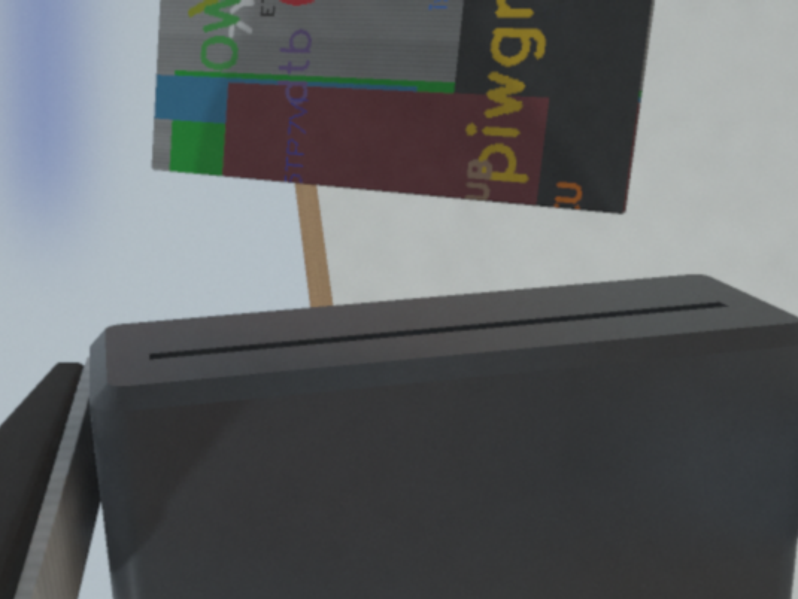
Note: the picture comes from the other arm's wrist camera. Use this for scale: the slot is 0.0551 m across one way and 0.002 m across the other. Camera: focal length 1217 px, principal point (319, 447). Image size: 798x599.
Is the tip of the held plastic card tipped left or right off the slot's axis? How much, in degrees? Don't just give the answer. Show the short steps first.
Tip at (364, 190)
10 mm back along its center line: (373, 87)
If it were straight, that would be at (360, 87)
The difference has a component of 12.1 px right
At about 10.1 px/mm, that's 12.1 / 10.1 = 1.2 mm
Its back end leans asin(1.2 / 10) = 7° that way, so its tip points left
So: Left, 7°
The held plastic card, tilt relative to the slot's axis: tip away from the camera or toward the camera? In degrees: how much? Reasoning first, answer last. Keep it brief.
If it were straight, the held plastic card would be seen about 81° from end-on
It's seen about 89° from end-on
Its back end leans 89 - 81 = 8° away from the camera, so its tip points toward the camera
So: Toward, 8°
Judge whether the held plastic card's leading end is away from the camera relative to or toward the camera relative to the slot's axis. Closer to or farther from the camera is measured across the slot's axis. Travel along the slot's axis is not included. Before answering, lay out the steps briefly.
Tip at (364, 190), slot at (447, 329)
Gap along the axis ≈ 10.7 mm
Pushed straight in, it lands at (367, 293)
Its miss has a component of 38.1 px away from the camera
Scale that way ≈ 2.58 px/mm
Offset = 38.1 / 2.58 = 14.8 mm
So: Away
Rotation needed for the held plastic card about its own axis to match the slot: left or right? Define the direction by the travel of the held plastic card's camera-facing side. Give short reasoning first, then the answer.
Across its tip, its midline runs from (163, 171) to (609, 213)
Matched to the slot, that would run from (108, 168) to (600, 209)
So it's rolled about 41° left
So: Right
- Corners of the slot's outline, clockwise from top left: (153, 353), (715, 302), (725, 306), (154, 359)
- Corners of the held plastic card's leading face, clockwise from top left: (161, 170), (166, 171), (610, 213), (607, 213)
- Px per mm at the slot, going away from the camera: 2.9
